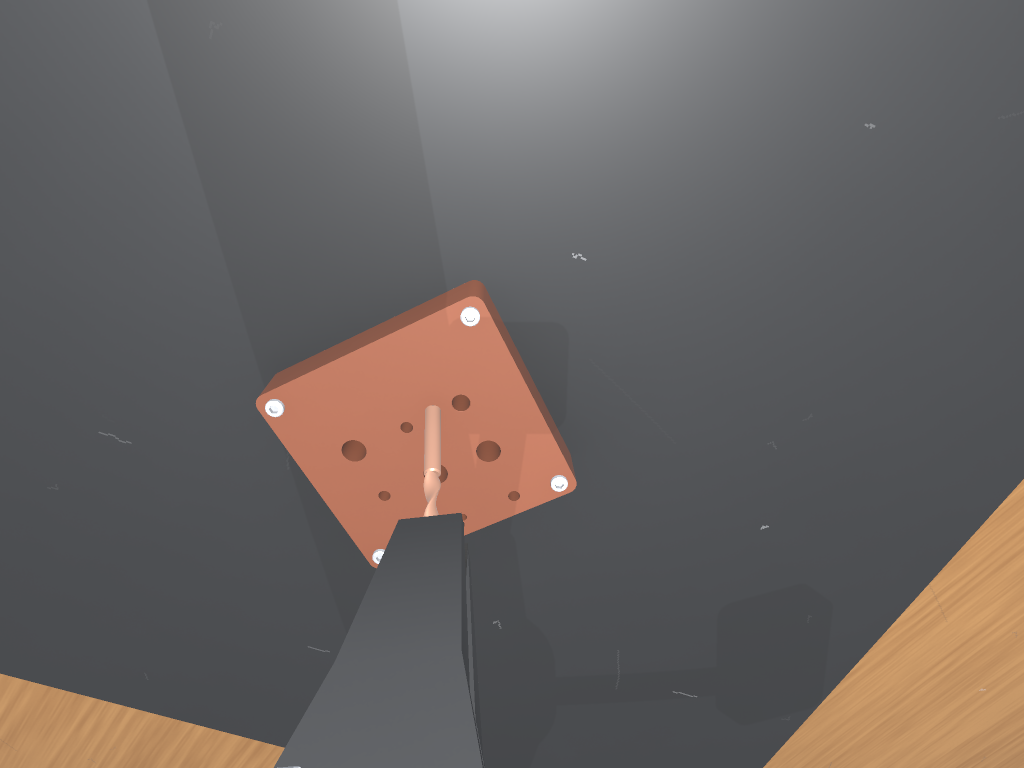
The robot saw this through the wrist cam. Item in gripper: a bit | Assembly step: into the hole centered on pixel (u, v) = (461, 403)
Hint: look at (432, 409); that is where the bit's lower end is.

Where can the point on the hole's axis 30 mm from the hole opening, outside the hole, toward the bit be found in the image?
(456, 451)
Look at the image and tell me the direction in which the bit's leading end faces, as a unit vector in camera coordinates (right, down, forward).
[-0.07, -0.71, 0.70]
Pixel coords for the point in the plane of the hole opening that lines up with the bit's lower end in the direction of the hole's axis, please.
(433, 408)
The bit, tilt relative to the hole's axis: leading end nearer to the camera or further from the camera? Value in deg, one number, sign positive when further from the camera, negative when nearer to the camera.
-20
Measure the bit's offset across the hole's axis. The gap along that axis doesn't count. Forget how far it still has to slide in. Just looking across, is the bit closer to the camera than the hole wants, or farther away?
farther away
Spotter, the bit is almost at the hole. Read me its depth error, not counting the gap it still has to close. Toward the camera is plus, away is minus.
-3.1 mm
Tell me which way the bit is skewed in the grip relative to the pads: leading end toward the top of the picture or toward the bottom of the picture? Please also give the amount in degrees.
21° up
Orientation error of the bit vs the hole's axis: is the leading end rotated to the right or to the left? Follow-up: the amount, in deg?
6° left
